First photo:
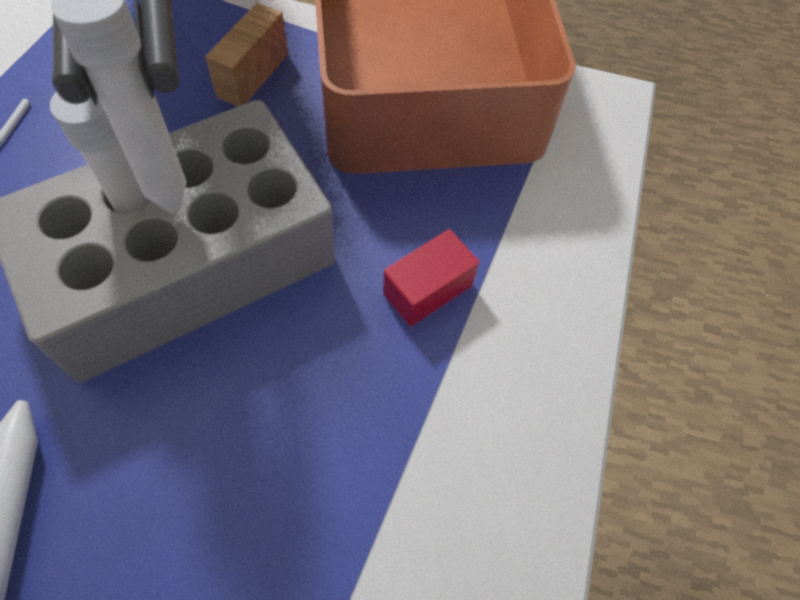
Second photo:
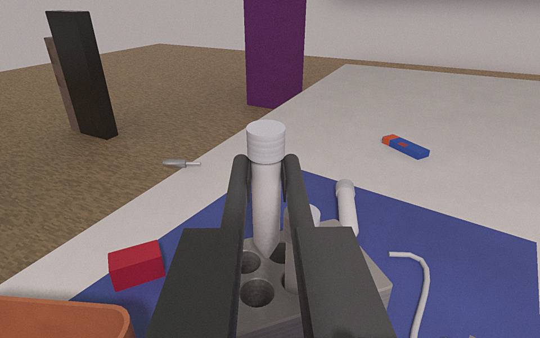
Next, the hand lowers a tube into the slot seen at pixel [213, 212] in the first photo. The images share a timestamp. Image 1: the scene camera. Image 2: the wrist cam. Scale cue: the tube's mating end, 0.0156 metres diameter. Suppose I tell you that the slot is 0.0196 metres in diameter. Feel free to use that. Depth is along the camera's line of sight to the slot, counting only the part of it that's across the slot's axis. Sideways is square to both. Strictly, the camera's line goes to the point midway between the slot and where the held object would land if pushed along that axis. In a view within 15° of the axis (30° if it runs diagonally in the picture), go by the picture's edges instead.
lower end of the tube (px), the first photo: [174, 210]
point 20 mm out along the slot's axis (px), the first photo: [201, 179]
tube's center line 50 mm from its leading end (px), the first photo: [132, 108]
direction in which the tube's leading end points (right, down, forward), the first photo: [-0.03, 0.53, 0.85]
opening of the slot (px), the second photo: [245, 261]
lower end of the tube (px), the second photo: [266, 255]
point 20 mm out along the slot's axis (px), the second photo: [243, 236]
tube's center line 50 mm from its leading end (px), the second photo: [266, 190]
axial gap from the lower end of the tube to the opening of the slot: 4.5 mm
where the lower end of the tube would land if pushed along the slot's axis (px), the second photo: [266, 261]
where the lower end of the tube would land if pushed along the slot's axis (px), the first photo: [177, 217]

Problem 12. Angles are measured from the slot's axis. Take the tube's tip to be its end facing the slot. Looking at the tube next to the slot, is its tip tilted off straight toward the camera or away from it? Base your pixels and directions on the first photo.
Its tip is tilted off toward the camera.

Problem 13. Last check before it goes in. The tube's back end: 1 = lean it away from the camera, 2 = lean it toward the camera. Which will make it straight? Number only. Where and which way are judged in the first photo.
2

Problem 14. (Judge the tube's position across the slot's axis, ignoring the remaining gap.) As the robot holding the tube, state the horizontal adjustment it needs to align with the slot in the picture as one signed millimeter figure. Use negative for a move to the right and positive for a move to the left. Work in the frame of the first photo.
-13.1 mm

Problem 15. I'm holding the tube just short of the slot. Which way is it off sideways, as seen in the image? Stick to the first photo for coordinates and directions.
Left.

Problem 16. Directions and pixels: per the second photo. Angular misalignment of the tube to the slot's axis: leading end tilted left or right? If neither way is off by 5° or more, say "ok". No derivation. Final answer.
ok

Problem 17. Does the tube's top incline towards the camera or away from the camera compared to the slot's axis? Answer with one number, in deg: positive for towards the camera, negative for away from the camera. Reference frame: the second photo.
4
